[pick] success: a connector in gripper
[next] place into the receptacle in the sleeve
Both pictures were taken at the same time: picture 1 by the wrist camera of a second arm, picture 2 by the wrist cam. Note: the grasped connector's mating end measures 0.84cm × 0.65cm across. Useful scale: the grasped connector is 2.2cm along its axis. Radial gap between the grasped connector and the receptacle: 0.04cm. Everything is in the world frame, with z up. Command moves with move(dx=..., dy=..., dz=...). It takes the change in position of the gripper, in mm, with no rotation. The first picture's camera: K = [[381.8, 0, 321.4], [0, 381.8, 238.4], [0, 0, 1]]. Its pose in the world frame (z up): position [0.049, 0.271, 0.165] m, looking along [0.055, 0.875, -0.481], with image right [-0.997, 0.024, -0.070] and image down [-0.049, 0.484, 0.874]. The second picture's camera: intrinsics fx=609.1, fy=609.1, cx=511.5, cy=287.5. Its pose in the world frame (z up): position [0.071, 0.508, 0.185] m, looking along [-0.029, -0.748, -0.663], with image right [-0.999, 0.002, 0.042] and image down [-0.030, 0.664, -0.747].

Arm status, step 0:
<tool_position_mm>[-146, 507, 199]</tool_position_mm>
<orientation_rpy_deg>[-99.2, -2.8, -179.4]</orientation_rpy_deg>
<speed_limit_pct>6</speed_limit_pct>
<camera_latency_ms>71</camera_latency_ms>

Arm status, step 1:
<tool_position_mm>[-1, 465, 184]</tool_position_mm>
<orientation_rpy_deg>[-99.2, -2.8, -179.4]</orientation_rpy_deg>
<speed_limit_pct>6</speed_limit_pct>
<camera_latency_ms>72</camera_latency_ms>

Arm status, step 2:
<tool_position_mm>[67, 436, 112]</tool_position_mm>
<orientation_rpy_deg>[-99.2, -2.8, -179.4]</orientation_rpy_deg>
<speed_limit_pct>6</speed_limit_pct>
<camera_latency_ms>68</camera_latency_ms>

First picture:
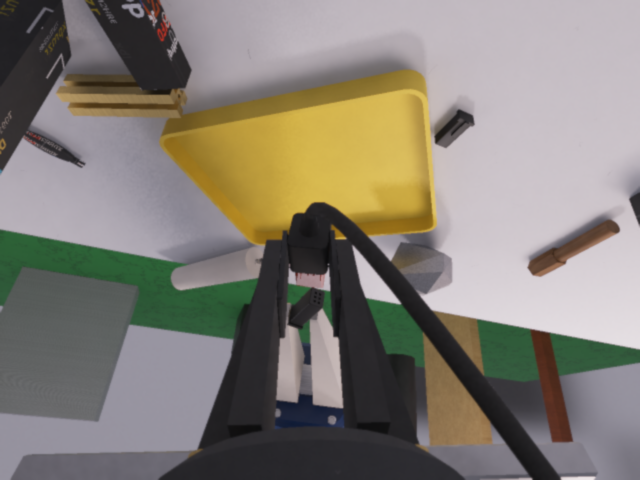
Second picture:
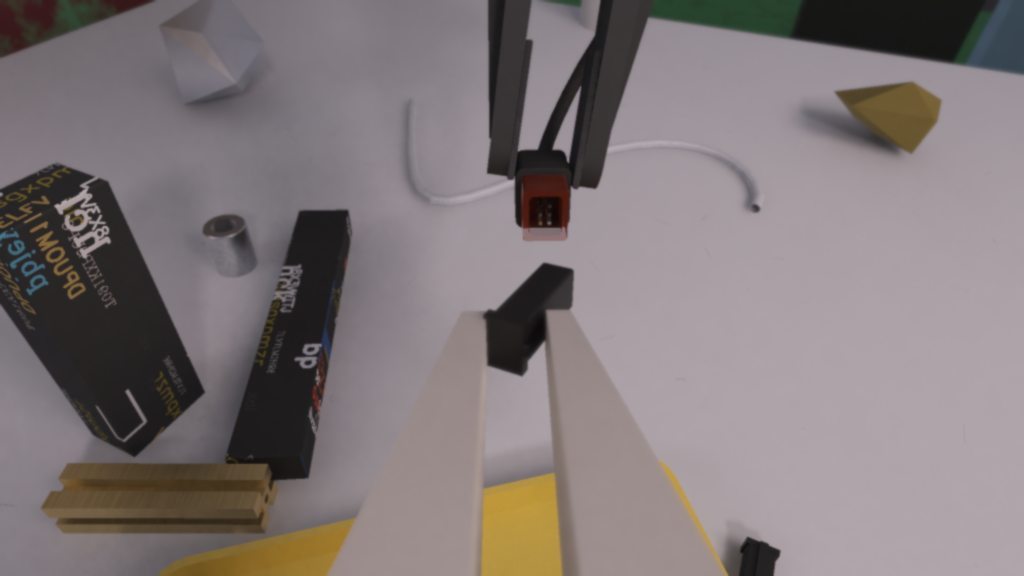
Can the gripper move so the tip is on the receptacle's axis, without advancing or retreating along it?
move(dx=1, dy=-1, dz=4)
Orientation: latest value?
[-99.2, -2.8, -179.4]
